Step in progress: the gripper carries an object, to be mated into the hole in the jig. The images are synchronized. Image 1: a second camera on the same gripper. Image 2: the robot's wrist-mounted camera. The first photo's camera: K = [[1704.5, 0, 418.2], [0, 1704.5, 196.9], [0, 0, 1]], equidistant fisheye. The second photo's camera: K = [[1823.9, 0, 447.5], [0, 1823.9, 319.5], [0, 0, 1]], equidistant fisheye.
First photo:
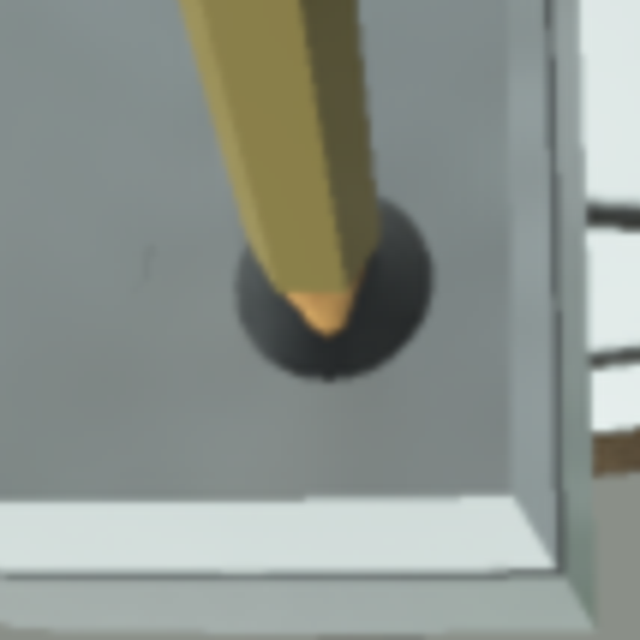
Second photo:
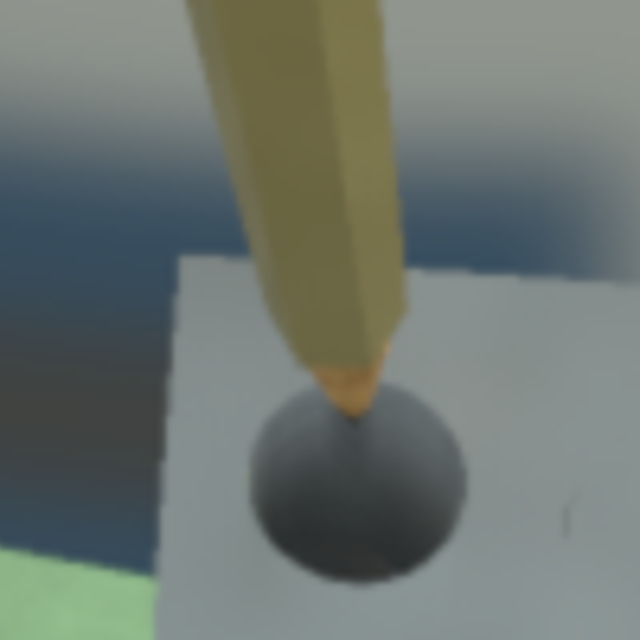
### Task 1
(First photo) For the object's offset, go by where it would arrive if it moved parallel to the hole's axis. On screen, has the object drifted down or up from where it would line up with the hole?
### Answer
Down

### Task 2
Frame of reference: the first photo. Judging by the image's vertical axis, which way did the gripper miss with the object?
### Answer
Down

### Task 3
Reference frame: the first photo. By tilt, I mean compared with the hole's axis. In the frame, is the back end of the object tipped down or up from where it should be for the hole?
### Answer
up

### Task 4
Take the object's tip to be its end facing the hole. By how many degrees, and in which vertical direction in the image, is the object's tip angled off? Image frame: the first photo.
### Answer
3° down

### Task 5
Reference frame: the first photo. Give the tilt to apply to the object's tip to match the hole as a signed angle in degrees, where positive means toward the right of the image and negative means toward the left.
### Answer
+8°

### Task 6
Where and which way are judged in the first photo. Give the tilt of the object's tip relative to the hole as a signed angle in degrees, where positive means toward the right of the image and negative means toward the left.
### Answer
-8°

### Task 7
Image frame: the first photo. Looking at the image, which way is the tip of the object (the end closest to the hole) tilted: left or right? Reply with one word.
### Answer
left
